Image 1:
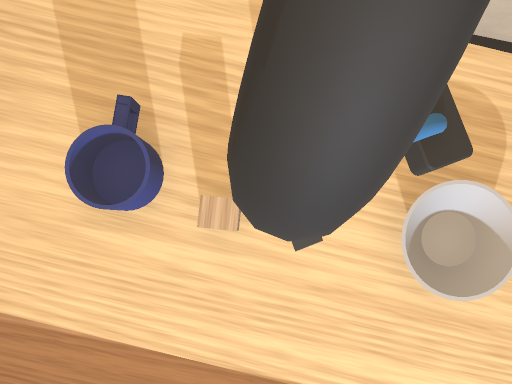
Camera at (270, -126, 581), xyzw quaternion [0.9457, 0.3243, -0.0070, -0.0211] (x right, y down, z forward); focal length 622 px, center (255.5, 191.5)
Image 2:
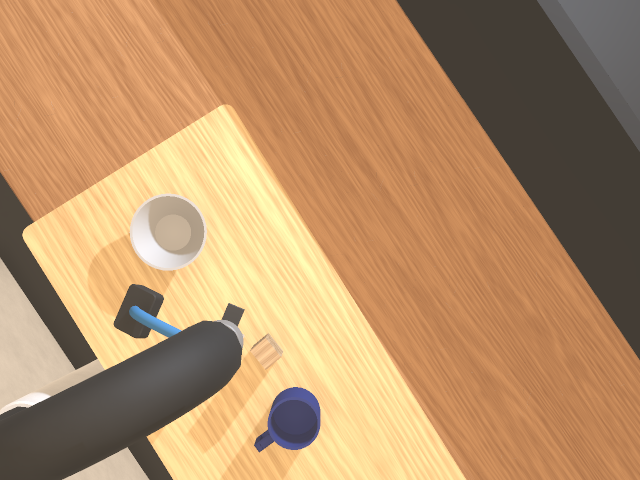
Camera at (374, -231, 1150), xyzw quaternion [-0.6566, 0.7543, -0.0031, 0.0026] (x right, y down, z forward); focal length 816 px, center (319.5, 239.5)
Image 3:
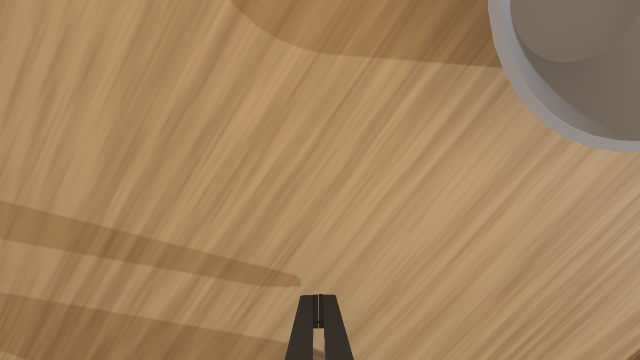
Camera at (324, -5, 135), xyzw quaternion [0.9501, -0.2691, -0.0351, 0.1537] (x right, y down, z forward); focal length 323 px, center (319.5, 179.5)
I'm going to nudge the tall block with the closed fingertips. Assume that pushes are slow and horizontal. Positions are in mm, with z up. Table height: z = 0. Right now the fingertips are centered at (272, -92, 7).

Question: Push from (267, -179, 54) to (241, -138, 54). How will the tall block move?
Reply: It starts to tip over.
